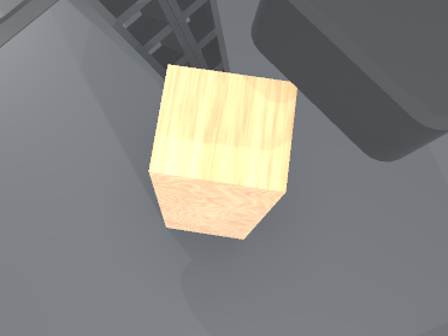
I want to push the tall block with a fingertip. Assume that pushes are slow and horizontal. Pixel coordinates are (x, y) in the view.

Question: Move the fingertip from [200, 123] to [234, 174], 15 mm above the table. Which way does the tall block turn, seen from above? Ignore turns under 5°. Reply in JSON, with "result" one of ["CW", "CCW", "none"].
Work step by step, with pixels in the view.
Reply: In the view, it goes mostly down.
The center of mass is at [215, 173]. Projected to the push's height, it's at [211, 194].
The push's line passes right of the center of mass.
Pushing down, right of the center of mass, turns it clockwise.
Answer: {"result": "CW"}
